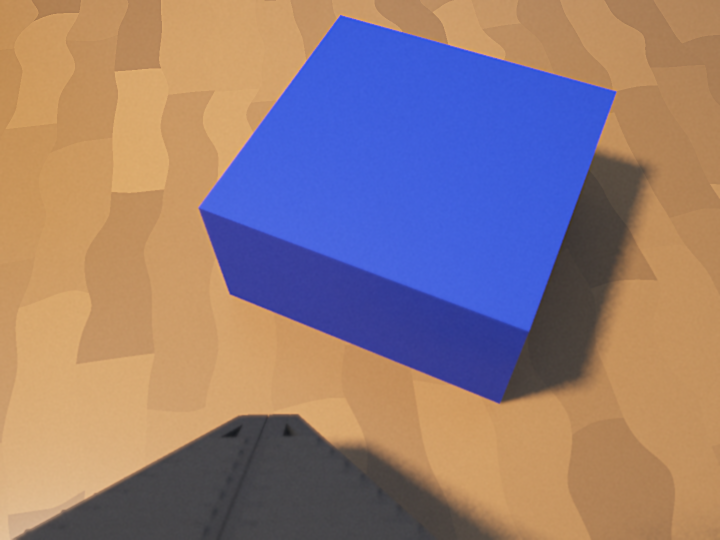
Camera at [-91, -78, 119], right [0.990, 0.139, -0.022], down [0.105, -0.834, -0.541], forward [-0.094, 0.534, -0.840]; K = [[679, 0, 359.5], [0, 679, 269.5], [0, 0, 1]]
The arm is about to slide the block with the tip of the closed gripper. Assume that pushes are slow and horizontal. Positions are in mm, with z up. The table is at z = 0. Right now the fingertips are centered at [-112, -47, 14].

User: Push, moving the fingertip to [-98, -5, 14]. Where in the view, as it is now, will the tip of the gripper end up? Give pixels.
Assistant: [387, 246]

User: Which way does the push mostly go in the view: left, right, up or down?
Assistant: up

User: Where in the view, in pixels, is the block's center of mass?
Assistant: [414, 197]

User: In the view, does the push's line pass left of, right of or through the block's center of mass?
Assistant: Through it

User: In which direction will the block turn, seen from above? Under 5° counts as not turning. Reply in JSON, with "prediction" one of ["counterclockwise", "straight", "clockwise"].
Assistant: {"prediction": "straight"}
